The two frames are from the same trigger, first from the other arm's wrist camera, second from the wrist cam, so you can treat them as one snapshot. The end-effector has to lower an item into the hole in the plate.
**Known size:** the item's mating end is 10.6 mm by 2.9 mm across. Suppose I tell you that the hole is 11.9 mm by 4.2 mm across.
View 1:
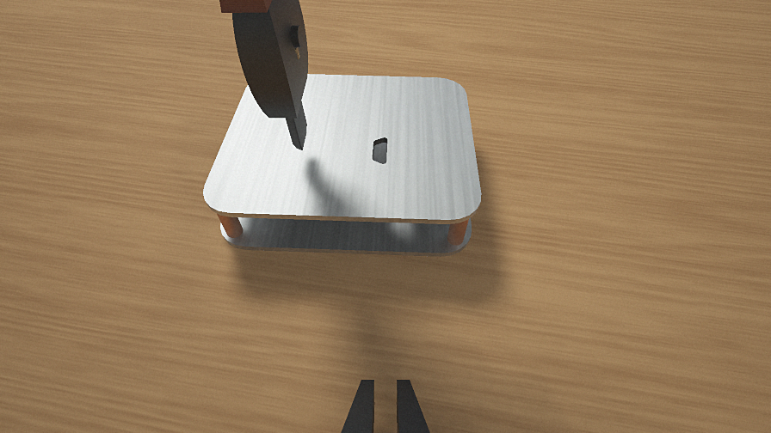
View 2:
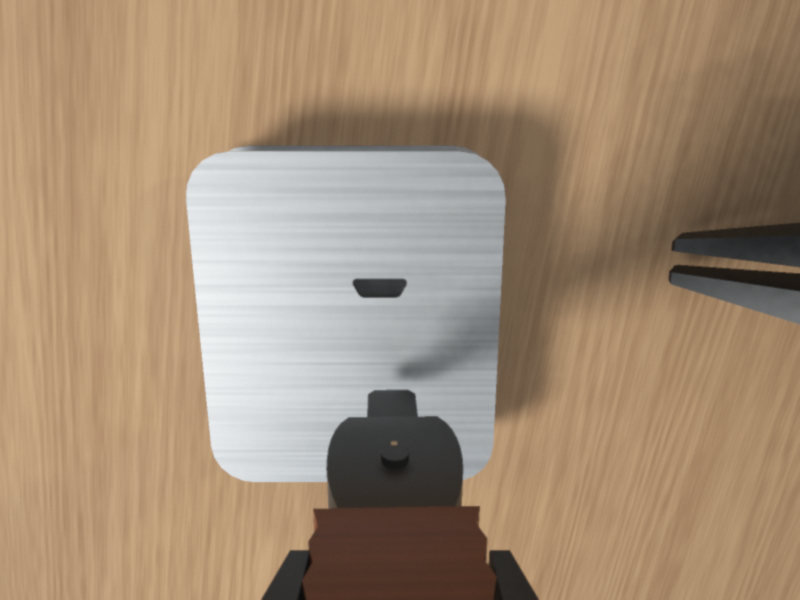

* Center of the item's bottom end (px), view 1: [301, 141]
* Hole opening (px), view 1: [379, 150]
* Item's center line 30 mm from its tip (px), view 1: [276, 48]
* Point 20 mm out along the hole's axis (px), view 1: [379, 95]
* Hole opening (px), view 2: [379, 288]
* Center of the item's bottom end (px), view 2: [391, 393]
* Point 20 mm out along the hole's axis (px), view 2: [376, 317]
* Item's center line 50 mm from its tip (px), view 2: [397, 551]
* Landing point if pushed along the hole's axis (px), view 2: [391, 384]
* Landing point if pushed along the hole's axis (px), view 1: [303, 153]
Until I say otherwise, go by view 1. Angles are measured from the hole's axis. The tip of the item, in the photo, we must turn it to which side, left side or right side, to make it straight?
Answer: left
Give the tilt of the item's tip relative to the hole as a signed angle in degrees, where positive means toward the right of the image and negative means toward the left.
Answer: +3°
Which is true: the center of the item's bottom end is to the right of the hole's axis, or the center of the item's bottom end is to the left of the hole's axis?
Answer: Left
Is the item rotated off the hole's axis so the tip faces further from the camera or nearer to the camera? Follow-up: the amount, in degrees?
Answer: Further, 1°
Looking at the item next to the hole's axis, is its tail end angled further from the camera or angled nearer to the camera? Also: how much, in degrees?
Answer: Nearer, 1°
